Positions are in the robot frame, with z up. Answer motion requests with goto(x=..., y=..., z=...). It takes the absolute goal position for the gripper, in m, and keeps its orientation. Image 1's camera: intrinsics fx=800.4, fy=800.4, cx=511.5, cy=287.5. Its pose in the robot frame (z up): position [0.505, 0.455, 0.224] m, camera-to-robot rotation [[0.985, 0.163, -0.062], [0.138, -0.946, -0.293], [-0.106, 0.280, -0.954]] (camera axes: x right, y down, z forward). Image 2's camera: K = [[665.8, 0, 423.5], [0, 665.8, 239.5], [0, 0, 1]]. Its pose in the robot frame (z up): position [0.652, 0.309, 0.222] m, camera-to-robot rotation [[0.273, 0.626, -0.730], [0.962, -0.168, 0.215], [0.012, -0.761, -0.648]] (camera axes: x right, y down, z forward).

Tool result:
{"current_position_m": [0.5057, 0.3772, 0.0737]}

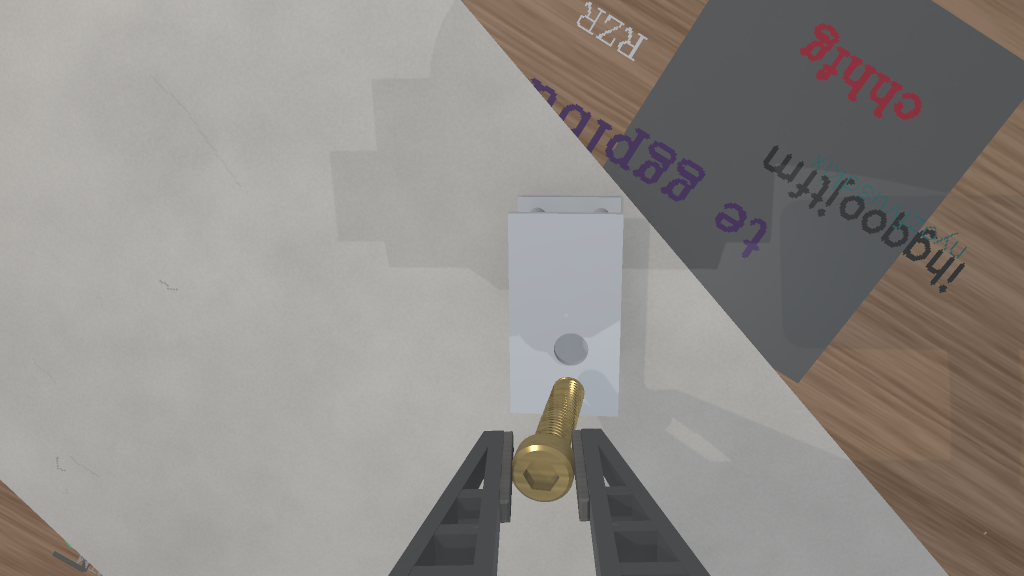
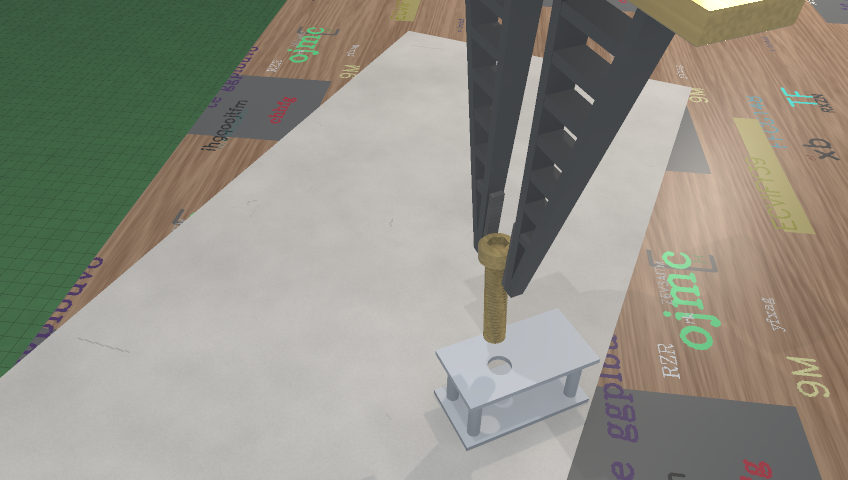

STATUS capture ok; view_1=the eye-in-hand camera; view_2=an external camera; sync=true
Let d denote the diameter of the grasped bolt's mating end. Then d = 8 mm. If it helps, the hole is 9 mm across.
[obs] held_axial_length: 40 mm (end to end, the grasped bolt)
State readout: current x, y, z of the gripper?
[0.5057, 0.3772, 0.0737]
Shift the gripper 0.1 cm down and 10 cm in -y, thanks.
goto(x=0.5057, y=0.2772, z=0.0727)
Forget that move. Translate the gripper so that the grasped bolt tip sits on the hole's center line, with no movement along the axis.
goto(x=0.5050, y=0.3811, z=0.0737)
